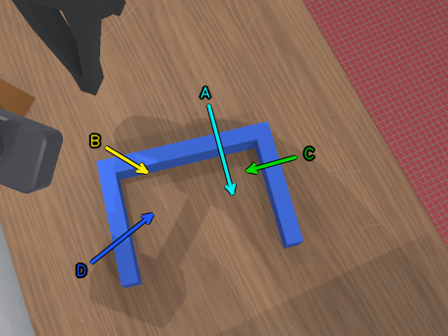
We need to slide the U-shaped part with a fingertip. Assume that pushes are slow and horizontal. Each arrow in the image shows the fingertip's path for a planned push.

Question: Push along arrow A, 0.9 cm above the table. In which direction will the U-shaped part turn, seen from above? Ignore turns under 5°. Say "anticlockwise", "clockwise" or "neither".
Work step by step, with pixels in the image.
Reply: The push goes from (208, 105) to (232, 193).
In the image, it goes mostly down.
The center of mass is at (193, 184).
The push's line passes right of the center of mass.
Pushing down, right of the center of mass, turns it clockwise.
Answer: clockwise
